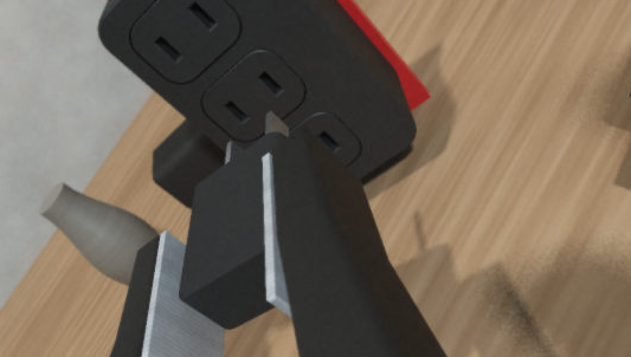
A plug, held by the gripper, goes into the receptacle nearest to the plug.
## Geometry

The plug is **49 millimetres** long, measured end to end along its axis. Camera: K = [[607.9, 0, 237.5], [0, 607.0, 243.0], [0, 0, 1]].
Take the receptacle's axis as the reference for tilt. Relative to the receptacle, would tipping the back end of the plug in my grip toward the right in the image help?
Yes
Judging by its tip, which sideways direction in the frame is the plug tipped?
Right
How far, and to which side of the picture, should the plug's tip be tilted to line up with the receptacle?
2° to the left
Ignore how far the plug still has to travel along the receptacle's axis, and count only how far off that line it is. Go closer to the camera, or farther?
Farther.
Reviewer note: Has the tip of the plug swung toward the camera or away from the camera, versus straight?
The tip has swung 3° toward the camera.
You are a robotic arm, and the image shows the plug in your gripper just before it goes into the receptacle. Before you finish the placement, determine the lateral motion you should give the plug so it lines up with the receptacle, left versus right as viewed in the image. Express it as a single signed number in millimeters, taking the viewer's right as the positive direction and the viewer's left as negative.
-1 mm
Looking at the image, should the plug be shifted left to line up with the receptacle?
Yes
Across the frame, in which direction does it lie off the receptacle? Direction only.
right
